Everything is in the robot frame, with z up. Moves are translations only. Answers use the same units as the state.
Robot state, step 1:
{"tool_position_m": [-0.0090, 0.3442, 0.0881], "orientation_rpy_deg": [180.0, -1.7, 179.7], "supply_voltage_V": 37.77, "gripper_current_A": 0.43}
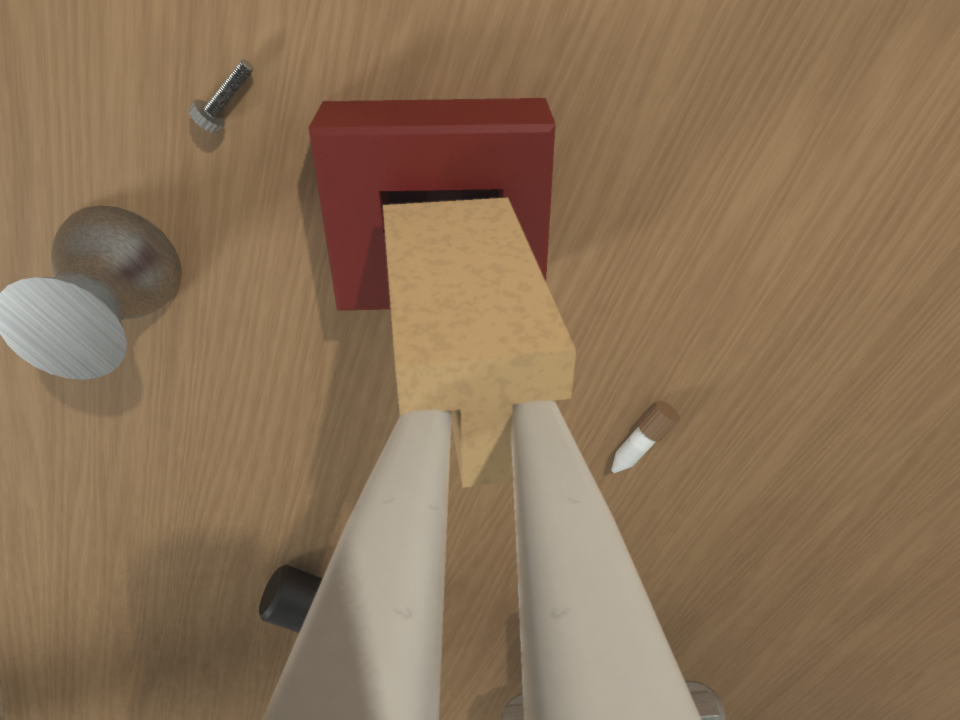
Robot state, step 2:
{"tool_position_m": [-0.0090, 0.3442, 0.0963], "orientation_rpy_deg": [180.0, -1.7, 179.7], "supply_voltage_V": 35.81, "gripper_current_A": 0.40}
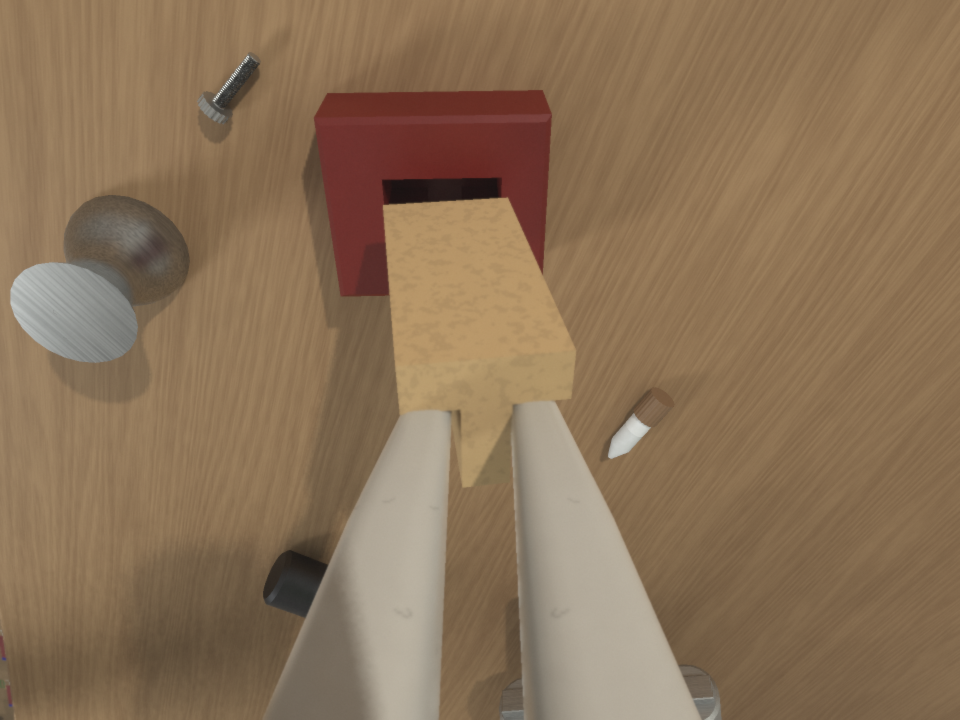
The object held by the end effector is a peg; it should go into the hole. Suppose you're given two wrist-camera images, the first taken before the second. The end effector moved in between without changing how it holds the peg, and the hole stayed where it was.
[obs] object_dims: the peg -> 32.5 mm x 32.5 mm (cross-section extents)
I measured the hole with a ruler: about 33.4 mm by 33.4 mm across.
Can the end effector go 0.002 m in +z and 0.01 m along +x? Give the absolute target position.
[0.0010, 0.3442, 0.0983]
